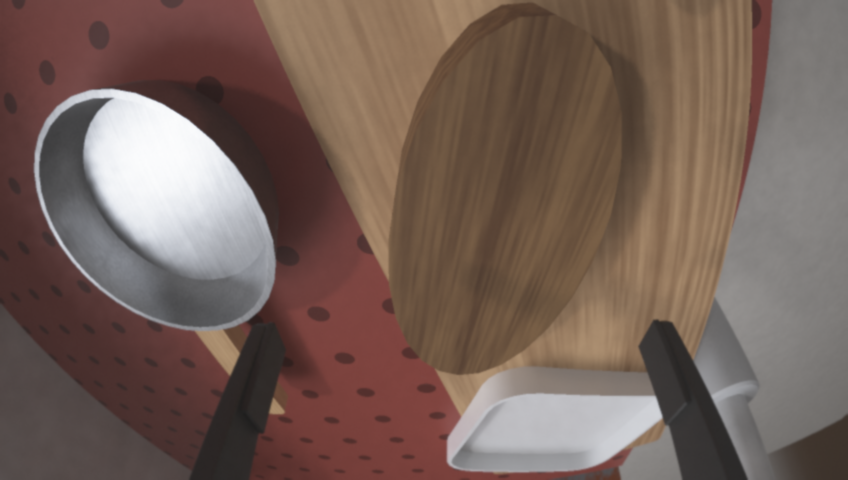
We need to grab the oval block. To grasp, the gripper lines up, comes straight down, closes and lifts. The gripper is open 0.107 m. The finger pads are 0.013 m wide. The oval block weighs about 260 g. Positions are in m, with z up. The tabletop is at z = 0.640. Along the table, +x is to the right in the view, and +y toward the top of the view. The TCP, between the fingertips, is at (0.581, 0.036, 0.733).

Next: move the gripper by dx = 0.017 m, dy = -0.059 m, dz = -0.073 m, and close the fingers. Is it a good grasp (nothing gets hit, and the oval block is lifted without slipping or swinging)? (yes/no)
yes

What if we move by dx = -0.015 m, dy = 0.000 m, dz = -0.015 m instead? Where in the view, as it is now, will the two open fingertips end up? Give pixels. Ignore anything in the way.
(250, 295) and (588, 297)

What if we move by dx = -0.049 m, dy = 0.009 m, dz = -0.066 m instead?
(212, 188) and (470, 183)
